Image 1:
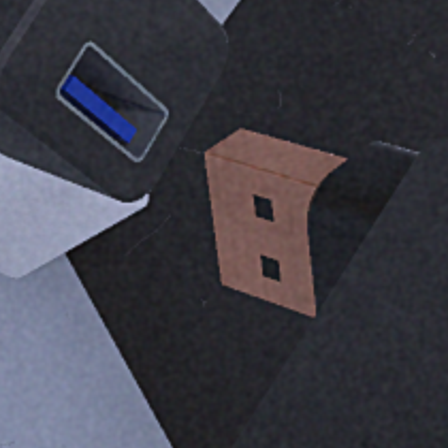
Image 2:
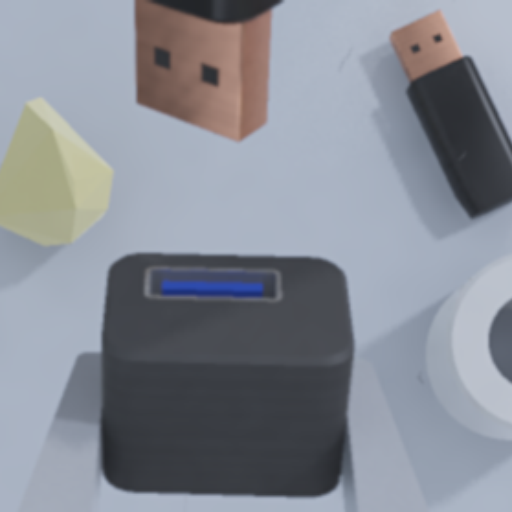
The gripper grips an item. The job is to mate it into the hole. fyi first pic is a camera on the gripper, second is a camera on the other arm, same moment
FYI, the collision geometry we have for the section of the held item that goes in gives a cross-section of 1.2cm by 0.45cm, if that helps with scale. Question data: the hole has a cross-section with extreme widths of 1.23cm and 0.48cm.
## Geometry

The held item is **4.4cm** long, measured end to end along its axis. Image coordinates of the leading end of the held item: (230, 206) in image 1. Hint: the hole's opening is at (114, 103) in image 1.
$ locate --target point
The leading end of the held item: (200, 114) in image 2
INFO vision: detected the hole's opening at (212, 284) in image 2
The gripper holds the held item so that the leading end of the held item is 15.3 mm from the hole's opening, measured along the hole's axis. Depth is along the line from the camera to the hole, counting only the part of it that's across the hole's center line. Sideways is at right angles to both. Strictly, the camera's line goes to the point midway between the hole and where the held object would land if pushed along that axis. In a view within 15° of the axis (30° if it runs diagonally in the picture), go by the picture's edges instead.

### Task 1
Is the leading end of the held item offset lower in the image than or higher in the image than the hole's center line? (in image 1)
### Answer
Lower

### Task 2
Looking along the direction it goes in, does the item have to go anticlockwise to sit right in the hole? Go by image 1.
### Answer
Yes

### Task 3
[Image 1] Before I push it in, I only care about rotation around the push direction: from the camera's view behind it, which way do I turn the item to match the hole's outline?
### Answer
Counterclockwise

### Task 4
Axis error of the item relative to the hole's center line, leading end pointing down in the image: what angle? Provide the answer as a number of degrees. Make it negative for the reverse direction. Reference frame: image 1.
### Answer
1.9

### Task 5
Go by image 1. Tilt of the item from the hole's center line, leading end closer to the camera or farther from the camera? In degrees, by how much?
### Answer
Closer, 1.5 degrees

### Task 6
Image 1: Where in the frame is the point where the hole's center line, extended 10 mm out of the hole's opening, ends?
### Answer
(198, 132)

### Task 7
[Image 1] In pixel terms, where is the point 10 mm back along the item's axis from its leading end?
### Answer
(330, 238)

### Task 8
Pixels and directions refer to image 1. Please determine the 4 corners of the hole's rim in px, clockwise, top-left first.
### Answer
(88, 43), (166, 113), (138, 160), (56, 93)

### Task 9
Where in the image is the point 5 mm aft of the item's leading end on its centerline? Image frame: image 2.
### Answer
(201, 64)

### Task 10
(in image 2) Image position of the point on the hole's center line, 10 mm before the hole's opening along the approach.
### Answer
(216, 190)

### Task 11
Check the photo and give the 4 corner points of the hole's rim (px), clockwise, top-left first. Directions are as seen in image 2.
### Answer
(149, 269), (276, 272), (278, 299), (147, 296)

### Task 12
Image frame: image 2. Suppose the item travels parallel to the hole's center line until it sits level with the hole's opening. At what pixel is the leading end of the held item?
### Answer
(196, 259)

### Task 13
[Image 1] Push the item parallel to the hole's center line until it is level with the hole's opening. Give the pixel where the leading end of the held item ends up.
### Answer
(97, 157)
